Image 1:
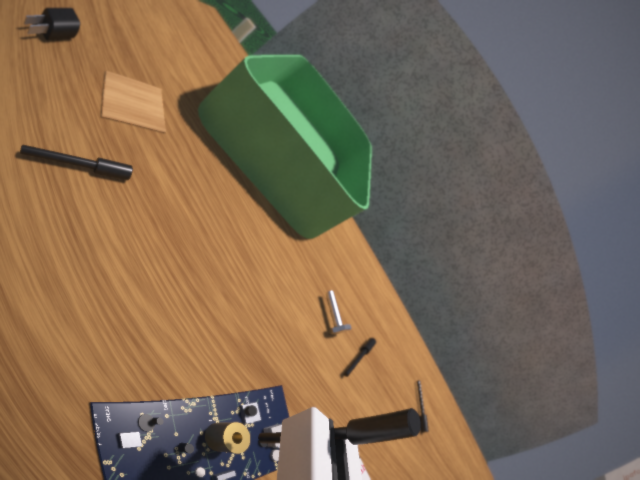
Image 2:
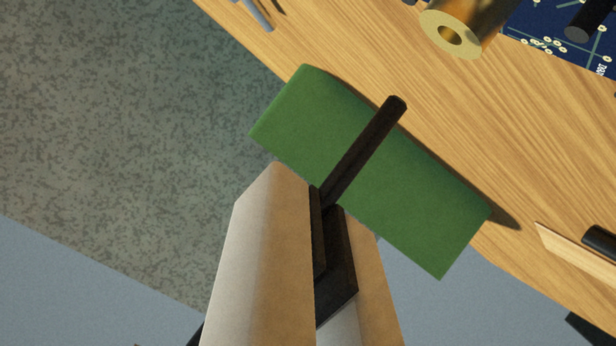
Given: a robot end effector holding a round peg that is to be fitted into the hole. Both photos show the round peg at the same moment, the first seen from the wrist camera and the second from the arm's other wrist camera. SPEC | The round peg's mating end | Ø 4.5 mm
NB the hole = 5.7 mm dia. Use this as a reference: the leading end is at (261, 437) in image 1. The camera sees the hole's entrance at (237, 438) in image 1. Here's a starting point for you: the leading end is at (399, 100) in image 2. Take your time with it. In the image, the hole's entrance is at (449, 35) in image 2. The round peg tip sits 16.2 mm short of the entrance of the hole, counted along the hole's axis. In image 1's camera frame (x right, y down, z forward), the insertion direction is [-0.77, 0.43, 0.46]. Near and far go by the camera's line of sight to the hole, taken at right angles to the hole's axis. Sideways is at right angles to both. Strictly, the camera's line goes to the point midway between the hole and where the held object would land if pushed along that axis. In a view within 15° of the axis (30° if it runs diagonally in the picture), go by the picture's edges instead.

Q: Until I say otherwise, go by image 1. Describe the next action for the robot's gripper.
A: It's lined up and straight, so guide it straight in.
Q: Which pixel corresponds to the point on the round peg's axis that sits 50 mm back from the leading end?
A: (371, 429)
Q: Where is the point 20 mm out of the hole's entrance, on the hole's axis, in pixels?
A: (267, 438)
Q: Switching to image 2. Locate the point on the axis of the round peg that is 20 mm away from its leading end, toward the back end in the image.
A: (338, 180)
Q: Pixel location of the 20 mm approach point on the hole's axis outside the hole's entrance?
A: (388, 115)
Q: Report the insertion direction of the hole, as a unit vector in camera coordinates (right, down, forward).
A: [0.61, -0.79, 0.01]
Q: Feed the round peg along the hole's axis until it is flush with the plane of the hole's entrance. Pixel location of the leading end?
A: (449, 35)
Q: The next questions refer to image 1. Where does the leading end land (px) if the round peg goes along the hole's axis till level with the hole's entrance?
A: (237, 437)
